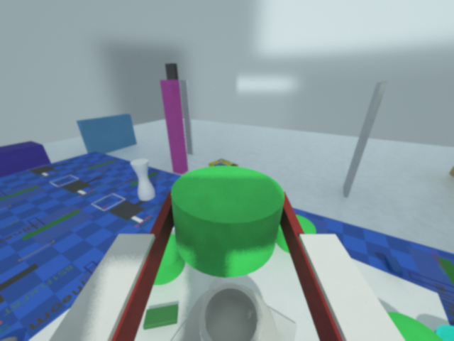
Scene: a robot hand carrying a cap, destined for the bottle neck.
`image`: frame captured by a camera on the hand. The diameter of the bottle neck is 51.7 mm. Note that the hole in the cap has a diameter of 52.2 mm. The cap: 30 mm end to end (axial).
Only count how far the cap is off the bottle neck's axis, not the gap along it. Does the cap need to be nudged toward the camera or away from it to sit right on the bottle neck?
Away from it
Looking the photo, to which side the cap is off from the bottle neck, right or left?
Left
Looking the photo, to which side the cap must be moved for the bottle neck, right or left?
Right
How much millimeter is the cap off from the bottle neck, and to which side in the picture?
3.9 mm to the left
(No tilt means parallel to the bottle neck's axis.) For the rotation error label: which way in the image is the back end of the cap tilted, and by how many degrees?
Right, 2°
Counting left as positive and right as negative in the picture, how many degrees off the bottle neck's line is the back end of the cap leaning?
-2°
